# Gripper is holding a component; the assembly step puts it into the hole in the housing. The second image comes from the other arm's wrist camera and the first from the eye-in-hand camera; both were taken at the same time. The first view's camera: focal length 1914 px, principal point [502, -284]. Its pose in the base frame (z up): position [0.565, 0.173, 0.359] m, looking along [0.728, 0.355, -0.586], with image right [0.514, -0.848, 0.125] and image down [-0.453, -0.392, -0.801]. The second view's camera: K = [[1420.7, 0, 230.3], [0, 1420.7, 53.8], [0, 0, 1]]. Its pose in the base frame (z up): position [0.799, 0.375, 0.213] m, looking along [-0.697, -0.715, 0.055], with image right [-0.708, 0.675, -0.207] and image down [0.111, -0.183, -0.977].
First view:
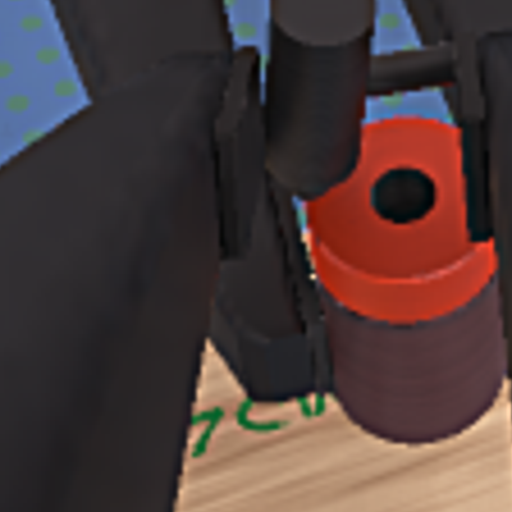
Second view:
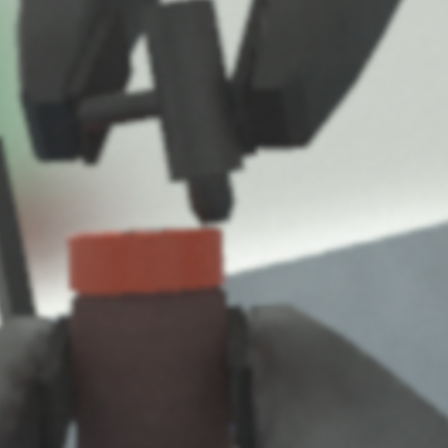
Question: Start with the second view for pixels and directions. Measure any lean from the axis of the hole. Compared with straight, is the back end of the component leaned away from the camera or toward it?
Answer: Away from the camera

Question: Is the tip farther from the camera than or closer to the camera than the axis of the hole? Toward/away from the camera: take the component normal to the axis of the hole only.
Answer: closer

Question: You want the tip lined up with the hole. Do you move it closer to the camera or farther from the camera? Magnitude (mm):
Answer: farther, 3.8 mm

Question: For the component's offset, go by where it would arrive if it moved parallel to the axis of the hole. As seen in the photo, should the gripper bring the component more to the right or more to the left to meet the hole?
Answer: It should bring it more to the left.

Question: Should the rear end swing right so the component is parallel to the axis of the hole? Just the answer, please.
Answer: yes
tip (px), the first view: [308, 186]
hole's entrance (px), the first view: [403, 194]
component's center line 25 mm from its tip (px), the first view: [321, 29]
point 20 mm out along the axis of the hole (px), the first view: [392, 71]
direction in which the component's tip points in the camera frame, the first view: [-0.12, 0.75, 0.65]
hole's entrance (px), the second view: [145, 230]
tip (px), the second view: [215, 224]
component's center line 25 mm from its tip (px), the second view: [182, 33]
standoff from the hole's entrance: 0.4 mm
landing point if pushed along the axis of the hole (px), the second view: [216, 227]
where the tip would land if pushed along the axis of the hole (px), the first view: [308, 188]

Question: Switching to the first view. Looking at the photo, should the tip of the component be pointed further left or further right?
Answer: It should be pointed further right.

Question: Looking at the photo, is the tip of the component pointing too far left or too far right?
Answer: It's pointing too far left.

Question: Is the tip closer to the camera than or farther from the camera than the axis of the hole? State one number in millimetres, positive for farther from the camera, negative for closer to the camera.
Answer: 2.4

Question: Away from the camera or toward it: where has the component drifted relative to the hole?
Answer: Away from it
